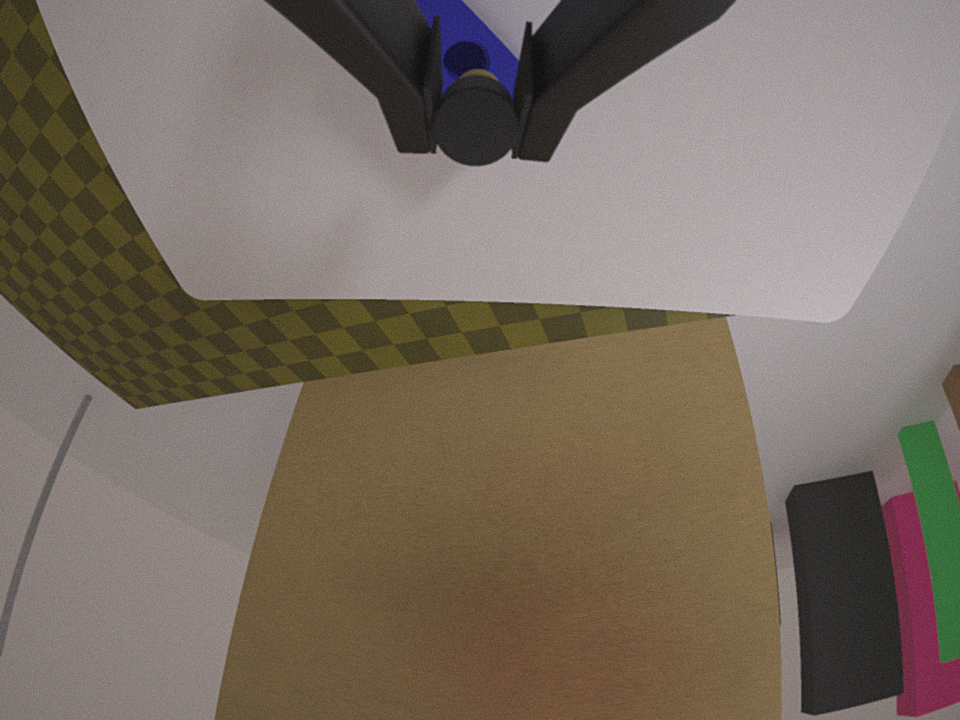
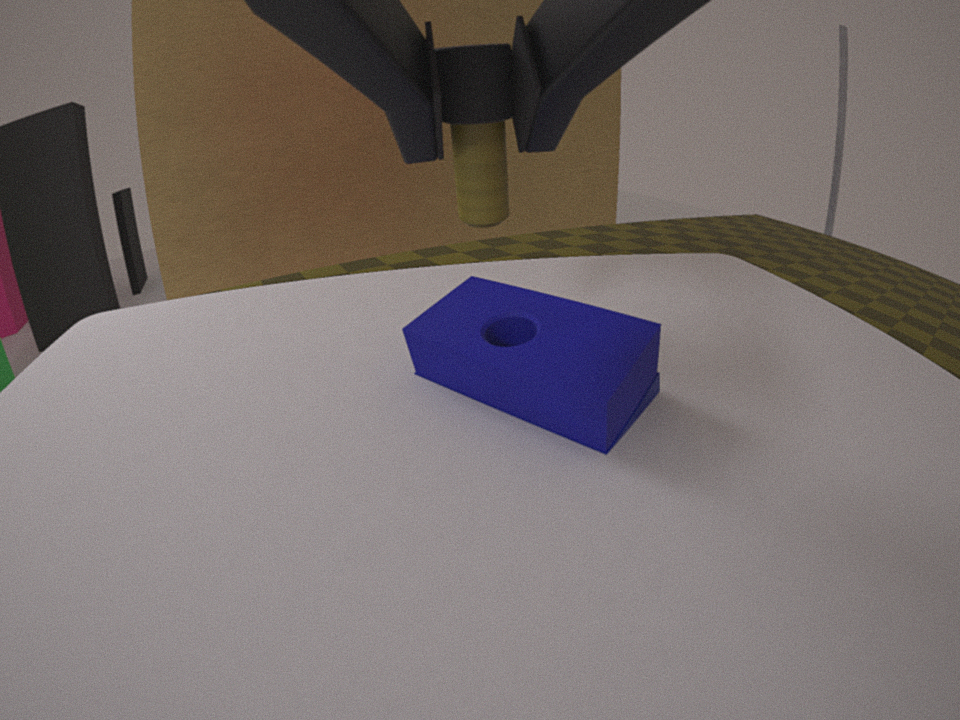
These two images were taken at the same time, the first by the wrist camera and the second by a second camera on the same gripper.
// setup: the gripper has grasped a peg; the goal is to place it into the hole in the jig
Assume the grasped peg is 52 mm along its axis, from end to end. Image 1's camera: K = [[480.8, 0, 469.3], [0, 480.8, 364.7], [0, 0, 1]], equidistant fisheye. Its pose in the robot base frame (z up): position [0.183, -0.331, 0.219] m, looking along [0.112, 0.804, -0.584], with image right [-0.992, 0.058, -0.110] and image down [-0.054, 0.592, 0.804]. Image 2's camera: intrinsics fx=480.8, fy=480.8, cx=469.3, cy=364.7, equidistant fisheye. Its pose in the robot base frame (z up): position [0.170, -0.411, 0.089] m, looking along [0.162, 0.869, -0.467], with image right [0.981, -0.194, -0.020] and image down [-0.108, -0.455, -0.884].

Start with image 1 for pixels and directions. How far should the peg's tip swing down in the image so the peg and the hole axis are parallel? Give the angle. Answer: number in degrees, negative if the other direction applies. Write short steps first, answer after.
Tip at (478, 89)
50 mm back along its center line: (475, 125)
If it were straight, that would be at (496, 130)
The difference has a component of 4.2 px up in the image
At about 3.81 px/mm, that's 4.2 / 3.81 = 1.1 mm
Its rear end leans asin(1.1 / 50) = 1° that way, so its tip points down in the image
Final answer: -1
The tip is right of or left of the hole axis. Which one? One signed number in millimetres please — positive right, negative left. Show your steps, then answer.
Tip at (478, 89), hole at (465, 62)
Gap along the axis ≈ 37.6 mm
Pushed straight in, it lands at (469, 72)
Its miss has a component of 4.5 px right
Scale that way ≈ 2.48 px/mm
Offset = 4.5 / 2.48 = 1.8 mm
Final answer: 1.8
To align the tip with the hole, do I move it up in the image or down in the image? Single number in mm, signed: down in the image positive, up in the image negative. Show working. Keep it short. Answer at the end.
Tip at (478, 89), hole at (465, 62)
Gap along the axis ≈ 37.6 mm
Pushed straight in, it lands at (469, 72)
Its miss has a component of 10.0 px down in the image
Scale that way ≈ 2.3 px/mm
Offset = 10.0 / 2.3 = 4.3 mm
Final answer: -4.3
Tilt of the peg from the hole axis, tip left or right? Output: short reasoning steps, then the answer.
Tip at (478, 89)
50 mm back along its center line: (475, 125)
If it were straight, that would be at (496, 130)
The difference has a component of 20.7 px left
At about 4.11 px/mm, that's 20.7 / 4.11 = 5.0 mm
Its rear end leans asin(5.0 / 50) = 6° that way, so its tip points right
Final answer: right
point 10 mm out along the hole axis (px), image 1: (467, 65)
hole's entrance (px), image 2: (510, 328)
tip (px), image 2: (484, 220)
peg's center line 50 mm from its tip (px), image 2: (472, 53)
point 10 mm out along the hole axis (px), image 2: (506, 303)
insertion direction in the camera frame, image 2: [0.18, 0.77, 0.62]
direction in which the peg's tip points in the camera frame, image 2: [0.07, 0.77, 0.63]
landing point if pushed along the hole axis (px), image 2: (502, 322)
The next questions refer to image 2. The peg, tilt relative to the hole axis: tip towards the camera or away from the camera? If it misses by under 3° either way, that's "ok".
ok
